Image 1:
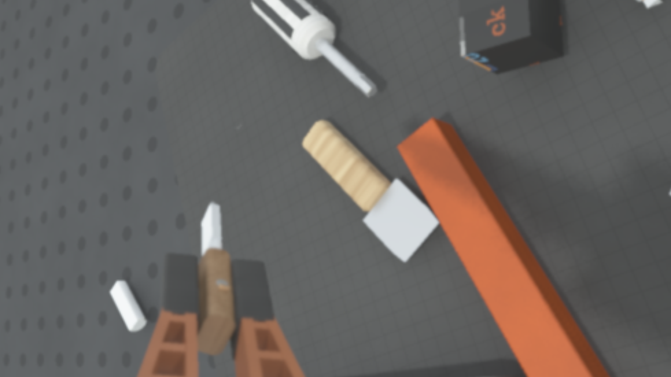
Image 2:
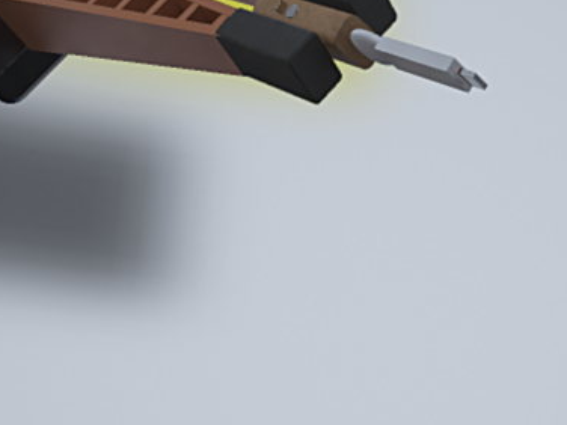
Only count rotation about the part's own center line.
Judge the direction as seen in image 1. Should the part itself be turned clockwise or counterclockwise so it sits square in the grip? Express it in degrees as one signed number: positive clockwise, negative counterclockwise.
-15
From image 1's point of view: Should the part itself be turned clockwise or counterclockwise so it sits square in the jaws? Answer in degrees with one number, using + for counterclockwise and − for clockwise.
15
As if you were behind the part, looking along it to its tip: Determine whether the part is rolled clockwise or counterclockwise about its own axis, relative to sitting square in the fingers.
Clockwise
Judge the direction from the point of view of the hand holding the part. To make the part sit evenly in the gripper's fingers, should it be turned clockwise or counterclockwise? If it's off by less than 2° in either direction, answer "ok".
Counterclockwise
